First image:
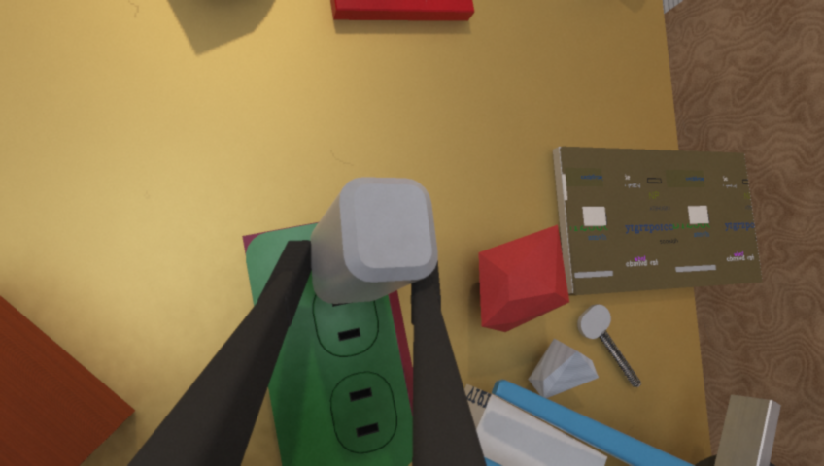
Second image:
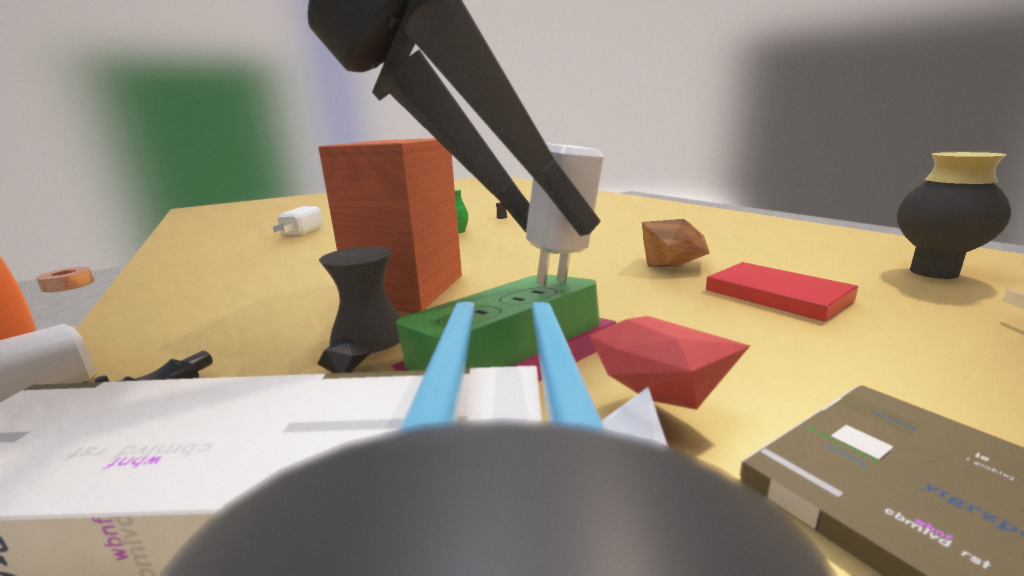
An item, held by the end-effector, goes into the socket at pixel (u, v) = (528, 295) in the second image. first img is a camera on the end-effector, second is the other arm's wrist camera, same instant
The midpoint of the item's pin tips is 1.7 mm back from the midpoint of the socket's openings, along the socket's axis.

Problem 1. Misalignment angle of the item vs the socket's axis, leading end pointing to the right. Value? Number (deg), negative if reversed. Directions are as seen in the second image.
-14
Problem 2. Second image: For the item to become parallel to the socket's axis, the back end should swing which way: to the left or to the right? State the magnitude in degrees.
Left, 14 deg
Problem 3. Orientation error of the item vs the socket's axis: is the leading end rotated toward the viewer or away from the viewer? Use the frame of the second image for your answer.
Away
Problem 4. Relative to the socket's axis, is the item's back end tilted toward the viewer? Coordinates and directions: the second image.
Yes
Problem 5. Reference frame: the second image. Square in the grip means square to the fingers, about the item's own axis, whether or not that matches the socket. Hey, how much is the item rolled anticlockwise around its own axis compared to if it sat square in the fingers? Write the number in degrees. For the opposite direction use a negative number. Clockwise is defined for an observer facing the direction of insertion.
6
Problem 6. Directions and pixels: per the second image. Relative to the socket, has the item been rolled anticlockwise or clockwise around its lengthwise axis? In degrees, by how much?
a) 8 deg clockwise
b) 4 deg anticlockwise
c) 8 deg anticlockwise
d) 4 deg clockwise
a
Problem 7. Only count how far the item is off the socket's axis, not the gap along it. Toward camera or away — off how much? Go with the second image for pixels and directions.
11.6 mm away from the camera.
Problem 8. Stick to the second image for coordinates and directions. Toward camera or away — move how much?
11.6 mm toward the camera.
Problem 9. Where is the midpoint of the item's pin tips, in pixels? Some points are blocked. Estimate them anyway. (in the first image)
(335, 273)
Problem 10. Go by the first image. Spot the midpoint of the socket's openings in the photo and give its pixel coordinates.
(346, 317)
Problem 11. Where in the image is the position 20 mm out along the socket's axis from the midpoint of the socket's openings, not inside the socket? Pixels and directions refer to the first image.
(348, 321)
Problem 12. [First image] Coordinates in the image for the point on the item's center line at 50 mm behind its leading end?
(374, 240)
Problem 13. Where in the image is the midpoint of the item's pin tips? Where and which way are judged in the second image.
(551, 283)
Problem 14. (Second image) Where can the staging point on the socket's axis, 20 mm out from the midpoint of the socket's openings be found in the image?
(522, 254)
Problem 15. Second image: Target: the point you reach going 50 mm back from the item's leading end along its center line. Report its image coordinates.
(565, 182)
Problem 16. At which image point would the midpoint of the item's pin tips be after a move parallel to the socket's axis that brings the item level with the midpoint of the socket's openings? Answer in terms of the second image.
(551, 286)
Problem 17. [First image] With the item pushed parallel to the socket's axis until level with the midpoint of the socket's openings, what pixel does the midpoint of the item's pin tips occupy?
(335, 273)
